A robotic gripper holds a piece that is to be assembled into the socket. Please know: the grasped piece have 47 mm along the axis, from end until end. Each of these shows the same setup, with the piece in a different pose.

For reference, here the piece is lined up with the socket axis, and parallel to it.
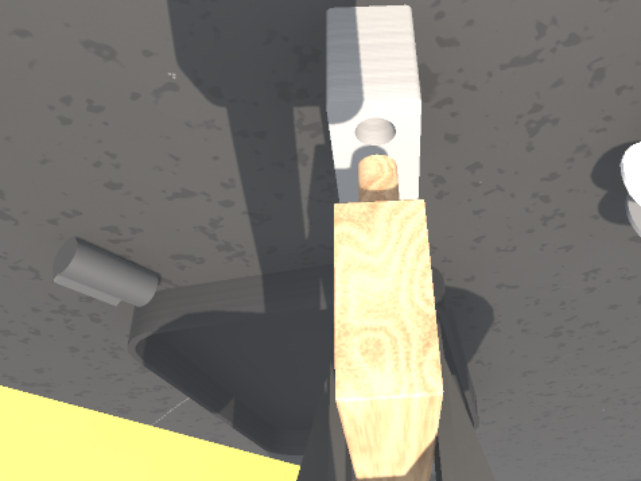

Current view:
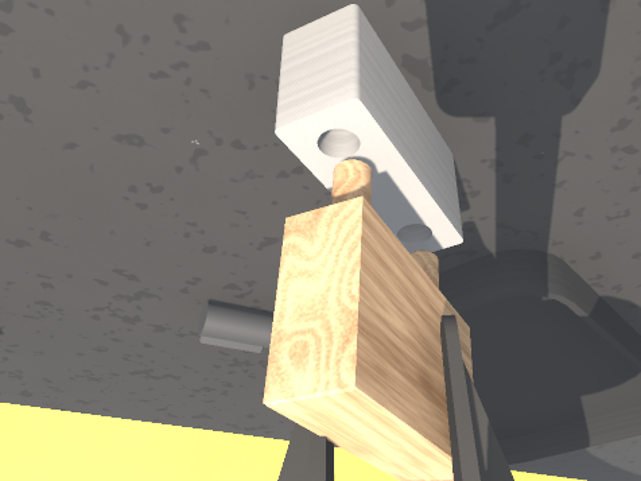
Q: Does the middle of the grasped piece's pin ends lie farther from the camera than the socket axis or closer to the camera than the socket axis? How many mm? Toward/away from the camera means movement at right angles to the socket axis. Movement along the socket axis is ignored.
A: farther, 4.7 mm
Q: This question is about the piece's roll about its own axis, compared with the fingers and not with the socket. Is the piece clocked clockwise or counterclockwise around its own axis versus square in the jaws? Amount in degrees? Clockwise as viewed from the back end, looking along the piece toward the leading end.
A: counterclockwise, 24°
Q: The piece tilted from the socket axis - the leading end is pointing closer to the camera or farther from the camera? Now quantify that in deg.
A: 0°
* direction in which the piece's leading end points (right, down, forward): [-0.01, -0.82, 0.57]
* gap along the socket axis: 2.8 mm

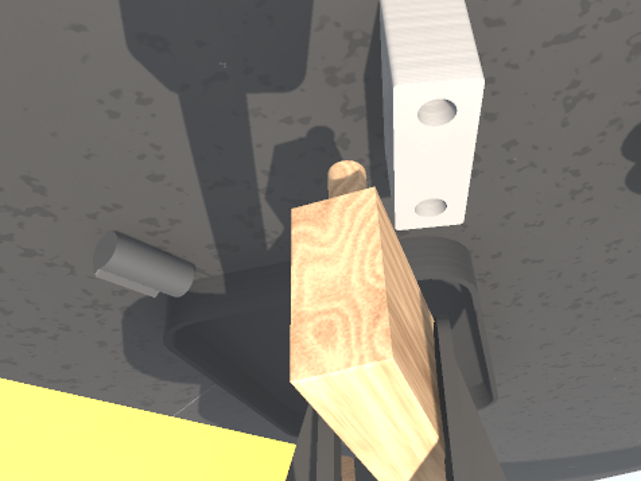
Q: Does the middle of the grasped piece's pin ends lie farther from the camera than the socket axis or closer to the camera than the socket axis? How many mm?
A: farther, 1.4 mm
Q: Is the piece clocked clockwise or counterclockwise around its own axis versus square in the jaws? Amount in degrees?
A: counterclockwise, 15°
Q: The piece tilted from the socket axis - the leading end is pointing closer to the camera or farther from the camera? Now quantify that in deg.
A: farther, 9°
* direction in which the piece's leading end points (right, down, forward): [-0.11, -0.76, 0.65]
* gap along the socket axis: 12.5 mm

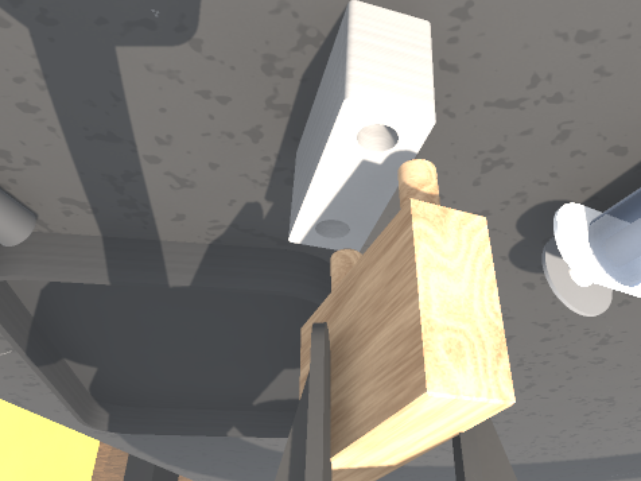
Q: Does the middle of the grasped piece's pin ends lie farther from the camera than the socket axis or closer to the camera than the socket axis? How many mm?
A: farther, 1.7 mm
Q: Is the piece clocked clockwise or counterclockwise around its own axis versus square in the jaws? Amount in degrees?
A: clockwise, 27°
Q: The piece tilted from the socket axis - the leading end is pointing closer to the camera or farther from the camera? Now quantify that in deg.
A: farther, 1°
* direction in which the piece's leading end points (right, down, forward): [-0.07, -0.84, 0.54]
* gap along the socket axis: 5.7 mm

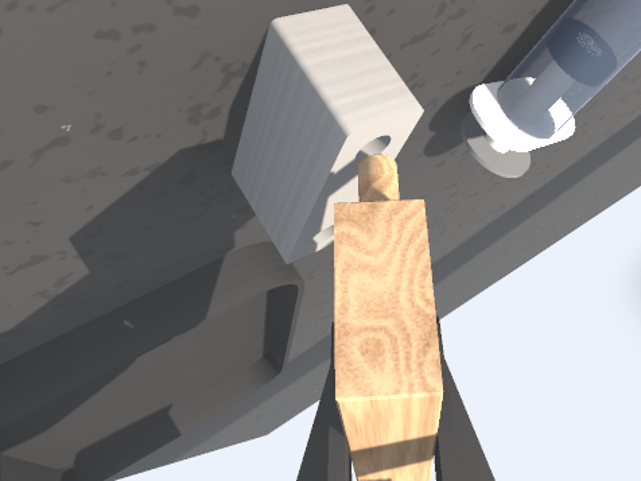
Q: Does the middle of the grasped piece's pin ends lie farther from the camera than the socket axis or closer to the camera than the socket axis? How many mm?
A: farther, 2.4 mm
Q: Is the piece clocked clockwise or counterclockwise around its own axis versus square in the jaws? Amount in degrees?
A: 0°
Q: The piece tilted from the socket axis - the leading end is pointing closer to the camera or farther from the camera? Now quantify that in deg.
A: farther, 23°
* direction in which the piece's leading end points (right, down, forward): [-0.07, -0.84, 0.54]
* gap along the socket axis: 6.7 mm

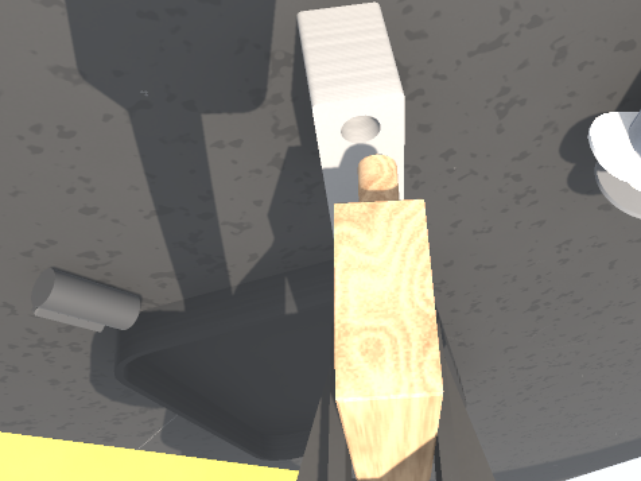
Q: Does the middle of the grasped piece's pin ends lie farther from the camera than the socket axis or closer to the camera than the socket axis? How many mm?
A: closer, 1.6 mm
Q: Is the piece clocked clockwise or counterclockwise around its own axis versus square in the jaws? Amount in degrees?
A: 0°
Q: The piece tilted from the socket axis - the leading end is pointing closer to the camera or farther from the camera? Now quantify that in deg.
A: farther, 1°
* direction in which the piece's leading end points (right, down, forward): [-0.07, -0.84, 0.54]
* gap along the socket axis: 10.7 mm
